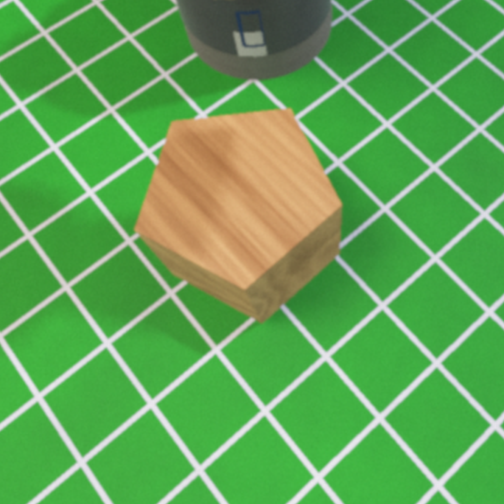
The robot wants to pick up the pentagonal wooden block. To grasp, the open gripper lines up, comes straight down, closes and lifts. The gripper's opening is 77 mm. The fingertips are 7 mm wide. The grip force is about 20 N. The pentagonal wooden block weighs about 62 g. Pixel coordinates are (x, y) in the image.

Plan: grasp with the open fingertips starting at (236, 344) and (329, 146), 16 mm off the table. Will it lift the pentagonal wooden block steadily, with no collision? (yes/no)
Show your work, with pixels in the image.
Way in: clear.
The fingers overlap it by 27 mm from their tips.
Width at the pads: 46 mm
Once gripped, the pads press on it about 20° from head-on.
Weight: about 62 g
Center of mass: (246, 215), 15 mm horizontally from the middle of where it's gripped
The pads can hold that.
Answer: yes
